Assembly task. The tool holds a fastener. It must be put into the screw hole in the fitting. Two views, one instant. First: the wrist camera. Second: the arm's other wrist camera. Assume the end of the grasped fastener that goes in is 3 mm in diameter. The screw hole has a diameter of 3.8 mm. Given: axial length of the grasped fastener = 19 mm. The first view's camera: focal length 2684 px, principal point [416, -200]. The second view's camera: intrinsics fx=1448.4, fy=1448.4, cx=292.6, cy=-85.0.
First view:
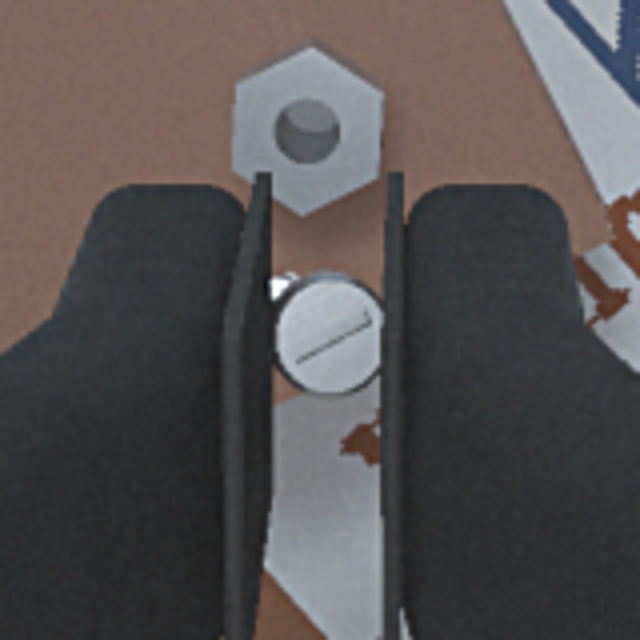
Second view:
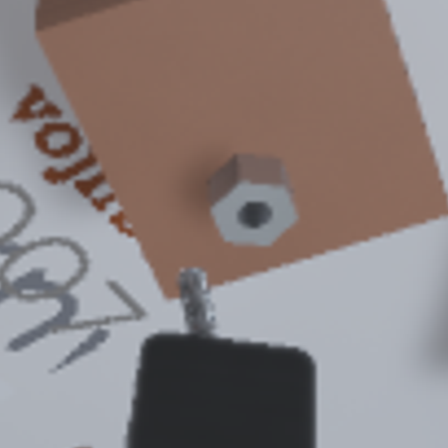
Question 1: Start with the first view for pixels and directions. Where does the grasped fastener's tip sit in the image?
[286, 302]
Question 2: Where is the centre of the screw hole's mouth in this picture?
[307, 131]
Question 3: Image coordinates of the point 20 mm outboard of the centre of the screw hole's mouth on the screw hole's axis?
[290, 194]
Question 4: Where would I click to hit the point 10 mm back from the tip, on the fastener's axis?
[308, 318]
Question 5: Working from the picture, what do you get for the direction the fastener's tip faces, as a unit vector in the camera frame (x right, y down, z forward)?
[-0.15, 0.10, 0.98]
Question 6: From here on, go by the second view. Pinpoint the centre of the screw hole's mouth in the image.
[254, 214]
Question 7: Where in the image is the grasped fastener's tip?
[191, 275]
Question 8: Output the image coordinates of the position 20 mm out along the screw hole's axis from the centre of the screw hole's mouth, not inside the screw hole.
[273, 355]
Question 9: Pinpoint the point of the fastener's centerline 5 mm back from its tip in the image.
[199, 317]
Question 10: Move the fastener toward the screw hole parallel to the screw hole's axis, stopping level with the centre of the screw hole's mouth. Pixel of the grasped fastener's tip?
[186, 206]
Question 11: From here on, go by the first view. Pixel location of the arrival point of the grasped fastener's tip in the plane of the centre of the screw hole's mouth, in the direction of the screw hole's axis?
[295, 262]
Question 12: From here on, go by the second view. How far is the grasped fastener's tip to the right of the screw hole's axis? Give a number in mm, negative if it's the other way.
-7.2
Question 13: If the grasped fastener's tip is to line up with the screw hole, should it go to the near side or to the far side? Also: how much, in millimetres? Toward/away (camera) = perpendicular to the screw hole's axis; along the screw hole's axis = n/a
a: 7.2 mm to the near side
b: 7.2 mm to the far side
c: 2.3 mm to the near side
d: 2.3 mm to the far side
d
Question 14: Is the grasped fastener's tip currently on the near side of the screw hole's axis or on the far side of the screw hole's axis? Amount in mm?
2.3 mm to the near side
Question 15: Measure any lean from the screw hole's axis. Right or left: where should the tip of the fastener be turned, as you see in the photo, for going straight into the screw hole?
right
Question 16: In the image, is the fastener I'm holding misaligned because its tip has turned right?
No
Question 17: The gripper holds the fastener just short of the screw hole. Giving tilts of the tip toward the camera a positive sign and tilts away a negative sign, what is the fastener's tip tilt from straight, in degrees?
+10.4°
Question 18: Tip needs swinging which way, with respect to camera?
Away from the camera.
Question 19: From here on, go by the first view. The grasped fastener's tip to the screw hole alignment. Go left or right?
right
